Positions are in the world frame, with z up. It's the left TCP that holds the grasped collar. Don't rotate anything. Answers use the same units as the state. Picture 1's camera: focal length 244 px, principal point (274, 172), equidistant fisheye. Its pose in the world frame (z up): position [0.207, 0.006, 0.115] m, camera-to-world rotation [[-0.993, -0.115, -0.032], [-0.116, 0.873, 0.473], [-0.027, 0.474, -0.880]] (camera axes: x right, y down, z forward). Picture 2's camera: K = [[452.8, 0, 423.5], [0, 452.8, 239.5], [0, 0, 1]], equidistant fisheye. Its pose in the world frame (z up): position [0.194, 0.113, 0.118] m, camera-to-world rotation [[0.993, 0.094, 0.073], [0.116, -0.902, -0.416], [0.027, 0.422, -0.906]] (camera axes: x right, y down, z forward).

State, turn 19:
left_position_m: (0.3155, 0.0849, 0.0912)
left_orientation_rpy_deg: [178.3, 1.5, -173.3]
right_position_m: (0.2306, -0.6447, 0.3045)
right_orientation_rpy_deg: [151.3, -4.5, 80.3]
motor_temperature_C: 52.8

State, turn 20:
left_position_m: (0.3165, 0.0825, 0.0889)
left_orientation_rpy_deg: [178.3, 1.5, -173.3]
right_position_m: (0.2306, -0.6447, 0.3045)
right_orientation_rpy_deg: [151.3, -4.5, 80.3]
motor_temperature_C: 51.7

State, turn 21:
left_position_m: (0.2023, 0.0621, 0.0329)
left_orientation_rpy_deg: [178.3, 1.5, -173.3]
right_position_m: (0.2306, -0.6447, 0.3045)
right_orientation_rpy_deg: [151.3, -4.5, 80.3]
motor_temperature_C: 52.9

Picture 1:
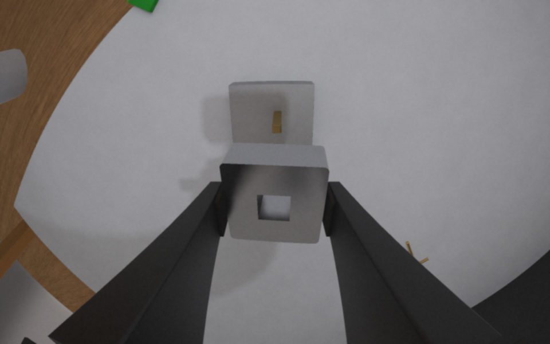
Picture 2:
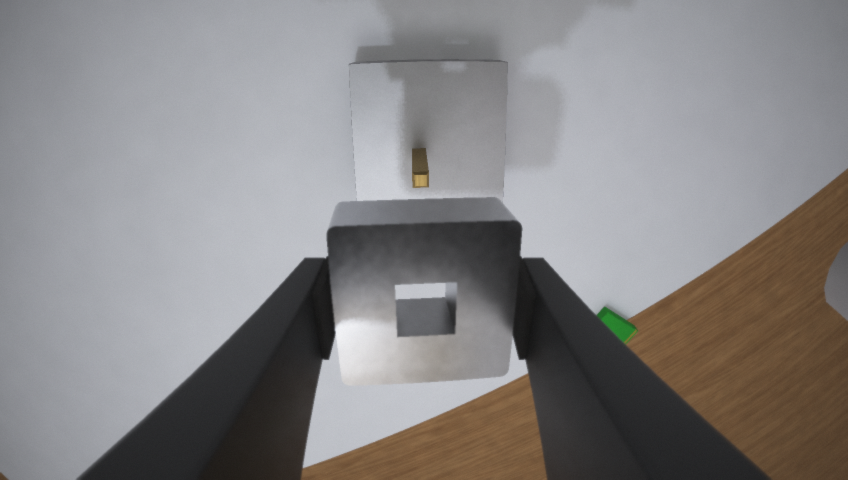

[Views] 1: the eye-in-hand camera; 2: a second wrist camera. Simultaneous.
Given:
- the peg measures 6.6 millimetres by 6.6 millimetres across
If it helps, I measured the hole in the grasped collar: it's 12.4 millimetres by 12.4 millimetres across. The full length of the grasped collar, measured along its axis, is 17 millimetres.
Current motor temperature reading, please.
52.9 C
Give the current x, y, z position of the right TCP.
(0.2306, -0.6447, 0.3045)
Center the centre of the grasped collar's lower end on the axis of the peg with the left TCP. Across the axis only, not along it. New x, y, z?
(0.2040, 0.0625, 0.0329)
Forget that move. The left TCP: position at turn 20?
(0.3165, 0.0825, 0.0889)
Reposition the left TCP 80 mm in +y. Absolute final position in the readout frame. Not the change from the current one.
(0.2023, 0.1421, 0.0329)
